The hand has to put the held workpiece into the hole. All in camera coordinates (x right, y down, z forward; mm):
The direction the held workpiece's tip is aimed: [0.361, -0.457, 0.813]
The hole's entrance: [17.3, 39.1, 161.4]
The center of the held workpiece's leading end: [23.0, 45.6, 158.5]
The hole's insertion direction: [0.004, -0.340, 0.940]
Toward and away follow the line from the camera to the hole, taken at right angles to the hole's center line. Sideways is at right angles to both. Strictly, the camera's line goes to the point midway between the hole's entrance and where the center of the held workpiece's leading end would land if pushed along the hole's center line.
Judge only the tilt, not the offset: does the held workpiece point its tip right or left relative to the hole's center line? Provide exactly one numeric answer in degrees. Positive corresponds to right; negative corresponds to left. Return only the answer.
22
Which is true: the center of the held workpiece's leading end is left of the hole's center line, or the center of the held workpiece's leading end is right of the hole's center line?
Right
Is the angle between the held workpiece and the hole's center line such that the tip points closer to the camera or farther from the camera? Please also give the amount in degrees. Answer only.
Closer, 5°
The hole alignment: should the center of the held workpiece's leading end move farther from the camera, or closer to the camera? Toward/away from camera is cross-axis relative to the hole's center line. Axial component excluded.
Closer
